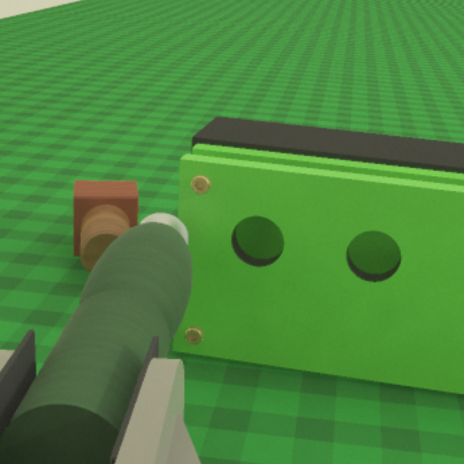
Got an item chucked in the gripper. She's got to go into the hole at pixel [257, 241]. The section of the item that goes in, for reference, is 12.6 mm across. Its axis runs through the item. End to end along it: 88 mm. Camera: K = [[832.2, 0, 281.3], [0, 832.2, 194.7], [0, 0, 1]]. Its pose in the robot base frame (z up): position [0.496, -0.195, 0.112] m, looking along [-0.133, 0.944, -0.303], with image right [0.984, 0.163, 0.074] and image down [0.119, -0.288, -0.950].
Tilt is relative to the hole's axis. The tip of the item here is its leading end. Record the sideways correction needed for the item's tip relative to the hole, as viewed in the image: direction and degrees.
Right, 8°
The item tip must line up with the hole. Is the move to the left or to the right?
right
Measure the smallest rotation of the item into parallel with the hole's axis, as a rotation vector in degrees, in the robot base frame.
[0, 0, -8]
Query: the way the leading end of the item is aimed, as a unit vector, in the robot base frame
[-0.15, 0.99, 0.00]
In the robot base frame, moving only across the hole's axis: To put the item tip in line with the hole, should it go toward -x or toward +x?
+x
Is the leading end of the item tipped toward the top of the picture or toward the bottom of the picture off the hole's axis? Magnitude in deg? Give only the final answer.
1° up
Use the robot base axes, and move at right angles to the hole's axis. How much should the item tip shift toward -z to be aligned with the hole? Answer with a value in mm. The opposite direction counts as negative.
0
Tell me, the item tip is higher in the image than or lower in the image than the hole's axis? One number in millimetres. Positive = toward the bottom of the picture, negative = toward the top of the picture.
-2
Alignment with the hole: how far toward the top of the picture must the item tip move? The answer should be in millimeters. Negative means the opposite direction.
-2
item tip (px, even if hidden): (162, 236)
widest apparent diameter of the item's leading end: 50 px
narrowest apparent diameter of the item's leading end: 46 px
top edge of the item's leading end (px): (161, 213)
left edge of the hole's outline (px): (231, 240)
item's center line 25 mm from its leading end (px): (144, 279)
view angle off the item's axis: 22°
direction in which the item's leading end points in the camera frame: [0.02, -0.30, 0.95]
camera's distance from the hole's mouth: 20.0 cm
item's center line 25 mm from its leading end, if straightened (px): (127, 276)
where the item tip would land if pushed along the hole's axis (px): (168, 230)
